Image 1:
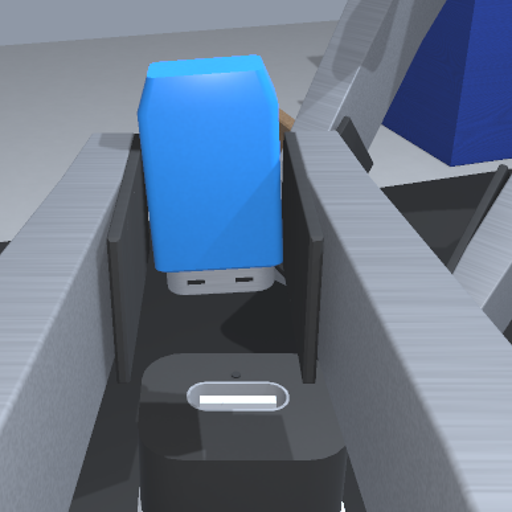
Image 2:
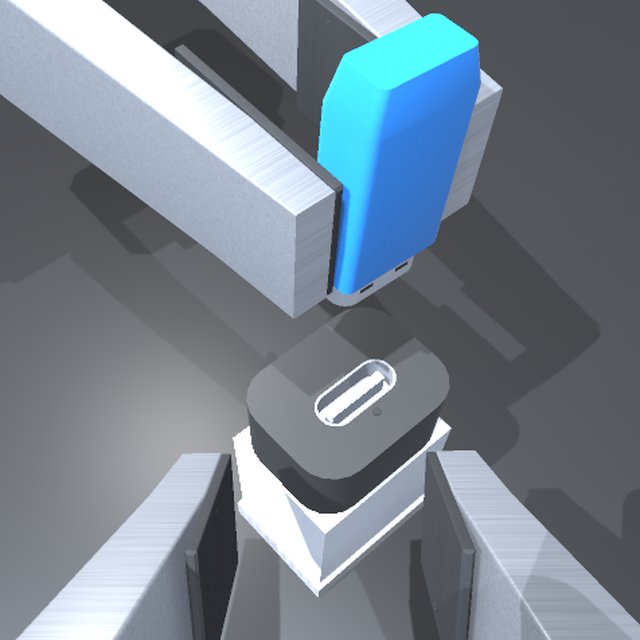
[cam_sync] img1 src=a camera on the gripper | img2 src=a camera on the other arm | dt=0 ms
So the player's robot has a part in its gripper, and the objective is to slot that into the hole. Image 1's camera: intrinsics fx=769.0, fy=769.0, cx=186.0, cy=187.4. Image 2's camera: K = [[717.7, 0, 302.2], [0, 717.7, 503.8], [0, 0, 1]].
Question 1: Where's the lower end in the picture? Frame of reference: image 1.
(220, 282)
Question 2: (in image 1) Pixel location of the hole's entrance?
(237, 396)
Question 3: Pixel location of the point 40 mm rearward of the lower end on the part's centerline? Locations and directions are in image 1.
(205, 80)
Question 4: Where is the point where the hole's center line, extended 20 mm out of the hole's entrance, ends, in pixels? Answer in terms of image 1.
(240, 316)
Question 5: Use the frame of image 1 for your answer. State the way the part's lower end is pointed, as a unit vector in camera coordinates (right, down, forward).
[0.08, 0.90, 0.42]
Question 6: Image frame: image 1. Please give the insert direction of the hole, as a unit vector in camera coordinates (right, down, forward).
[0.00, 0.91, 0.41]
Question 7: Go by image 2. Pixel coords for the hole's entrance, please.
(355, 392)
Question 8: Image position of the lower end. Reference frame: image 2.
(367, 275)
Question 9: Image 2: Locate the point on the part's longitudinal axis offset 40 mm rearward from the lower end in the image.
(408, 67)
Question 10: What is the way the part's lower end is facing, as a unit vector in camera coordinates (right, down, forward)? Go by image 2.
[-0.06, 0.45, 0.89]
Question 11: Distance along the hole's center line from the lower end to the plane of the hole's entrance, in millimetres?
31 mm
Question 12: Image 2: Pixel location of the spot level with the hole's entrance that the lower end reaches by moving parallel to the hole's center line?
(354, 368)
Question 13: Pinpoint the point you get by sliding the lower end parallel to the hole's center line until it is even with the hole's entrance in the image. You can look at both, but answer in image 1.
(218, 411)
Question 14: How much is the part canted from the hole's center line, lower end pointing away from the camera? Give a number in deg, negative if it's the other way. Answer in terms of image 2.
-4
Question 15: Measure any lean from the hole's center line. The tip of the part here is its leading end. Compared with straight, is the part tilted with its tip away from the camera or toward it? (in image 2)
It's tilted with its tip toward the camera.
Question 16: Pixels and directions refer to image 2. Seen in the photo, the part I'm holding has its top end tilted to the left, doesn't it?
No
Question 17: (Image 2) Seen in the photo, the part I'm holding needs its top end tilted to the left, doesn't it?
Yes
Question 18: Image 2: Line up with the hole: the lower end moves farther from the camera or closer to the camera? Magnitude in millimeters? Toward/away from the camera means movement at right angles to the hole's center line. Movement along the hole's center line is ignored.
Closer, 6 mm
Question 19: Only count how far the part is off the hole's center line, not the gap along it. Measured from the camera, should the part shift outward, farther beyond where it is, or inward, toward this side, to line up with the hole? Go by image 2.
Inward
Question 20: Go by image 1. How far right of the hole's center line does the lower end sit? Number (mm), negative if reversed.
-4
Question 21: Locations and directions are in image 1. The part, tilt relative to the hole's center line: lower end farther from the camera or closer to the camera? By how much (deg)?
Farther, 1°
